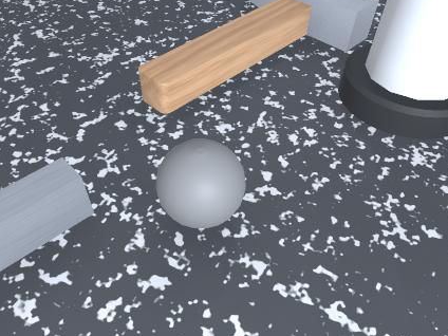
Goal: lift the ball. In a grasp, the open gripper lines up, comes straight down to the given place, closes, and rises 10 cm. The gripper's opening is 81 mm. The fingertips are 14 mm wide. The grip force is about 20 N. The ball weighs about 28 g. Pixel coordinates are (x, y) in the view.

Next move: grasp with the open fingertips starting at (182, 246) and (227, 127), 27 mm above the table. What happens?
It's held firmly, and lifts cleanly.
